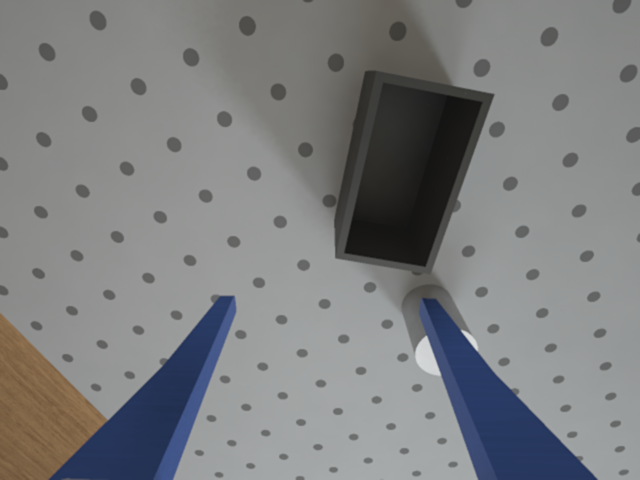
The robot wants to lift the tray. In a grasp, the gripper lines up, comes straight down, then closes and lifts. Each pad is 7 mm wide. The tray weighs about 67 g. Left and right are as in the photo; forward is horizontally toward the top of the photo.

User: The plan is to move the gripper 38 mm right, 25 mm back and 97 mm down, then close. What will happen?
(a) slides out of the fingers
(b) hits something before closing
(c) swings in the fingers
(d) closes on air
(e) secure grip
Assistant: a

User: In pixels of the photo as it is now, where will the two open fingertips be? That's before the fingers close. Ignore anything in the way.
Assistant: (336, 246) and (441, 248)

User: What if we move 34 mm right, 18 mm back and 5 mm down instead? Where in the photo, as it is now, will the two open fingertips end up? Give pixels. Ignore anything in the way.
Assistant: (330, 334) and (500, 337)

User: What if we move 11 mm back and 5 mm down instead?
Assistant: (241, 317) and (413, 320)
